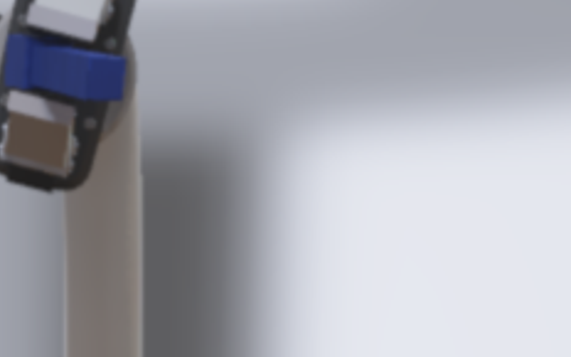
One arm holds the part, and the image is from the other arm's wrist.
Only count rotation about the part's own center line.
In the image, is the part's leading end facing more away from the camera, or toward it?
Toward
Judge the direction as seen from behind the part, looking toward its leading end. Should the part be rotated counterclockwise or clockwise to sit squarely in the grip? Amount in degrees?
11° counterclockwise
